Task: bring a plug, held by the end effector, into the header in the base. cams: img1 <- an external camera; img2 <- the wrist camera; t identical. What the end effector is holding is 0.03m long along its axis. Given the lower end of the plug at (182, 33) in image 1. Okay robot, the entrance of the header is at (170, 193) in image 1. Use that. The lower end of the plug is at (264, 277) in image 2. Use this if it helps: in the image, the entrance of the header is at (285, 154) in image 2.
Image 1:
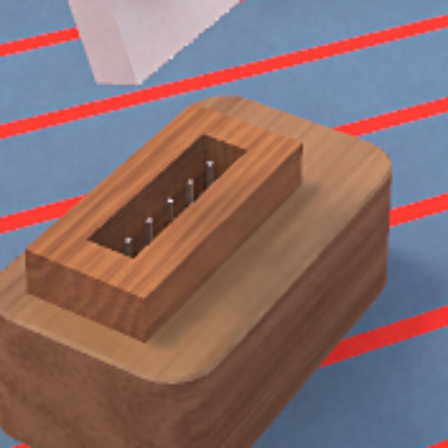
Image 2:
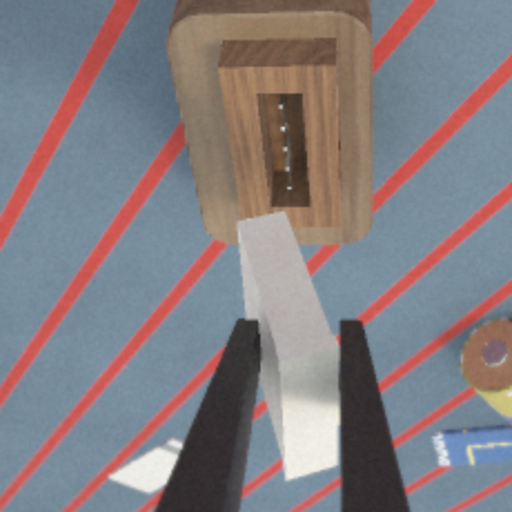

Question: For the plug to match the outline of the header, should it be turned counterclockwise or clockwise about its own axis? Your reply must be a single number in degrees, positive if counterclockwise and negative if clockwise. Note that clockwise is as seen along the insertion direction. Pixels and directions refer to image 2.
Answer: 3

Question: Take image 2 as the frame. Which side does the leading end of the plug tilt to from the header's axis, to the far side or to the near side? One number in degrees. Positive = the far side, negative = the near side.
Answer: 4

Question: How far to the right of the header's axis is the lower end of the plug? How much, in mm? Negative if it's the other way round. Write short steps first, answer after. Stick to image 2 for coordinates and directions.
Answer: Leading end at (264, 277), header at (285, 154)
Gap along the axis ≈ 31.4 mm
Pushed straight in, it lands at (275, 157)
Its miss has a component of 9.3 px left
Scale that way ≈ 4.7 px/mm
Offset = 9.3 / 4.7 = 2.0 mm
So: -2.0

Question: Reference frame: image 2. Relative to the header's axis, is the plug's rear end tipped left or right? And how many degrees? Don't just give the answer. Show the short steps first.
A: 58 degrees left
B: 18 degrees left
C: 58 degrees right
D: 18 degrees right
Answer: Leading end at (264, 277)
20 mm back along its center line: (294, 367)
If it were straight, that would be at (256, 375)
The difference has a component of 37.4 px right
At about 6.02 px/mm, that's 37.4 / 6.02 = 6.2 mm
Its rear end leans asin(6.2 / 20) = 18° that way, so its leading end points left
So: D

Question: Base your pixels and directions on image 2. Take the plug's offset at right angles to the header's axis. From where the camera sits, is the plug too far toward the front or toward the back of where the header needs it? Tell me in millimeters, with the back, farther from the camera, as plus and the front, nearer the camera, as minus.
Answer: +1.2 mm

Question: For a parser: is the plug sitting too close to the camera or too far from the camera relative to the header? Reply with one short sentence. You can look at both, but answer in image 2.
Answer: It is too far from the camera.

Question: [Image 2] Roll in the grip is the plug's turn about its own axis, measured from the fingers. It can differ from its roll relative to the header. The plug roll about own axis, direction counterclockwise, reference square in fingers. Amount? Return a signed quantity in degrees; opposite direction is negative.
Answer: 0
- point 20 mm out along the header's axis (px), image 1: (168, 92)
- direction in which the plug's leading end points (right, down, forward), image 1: [0.25, 0.91, 0.33]
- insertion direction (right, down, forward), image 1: [-0.05, 0.89, 0.46]
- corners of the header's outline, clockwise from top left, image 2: (256, 94), (302, 93), (310, 207), (270, 207)
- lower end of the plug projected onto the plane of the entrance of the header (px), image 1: (184, 194)
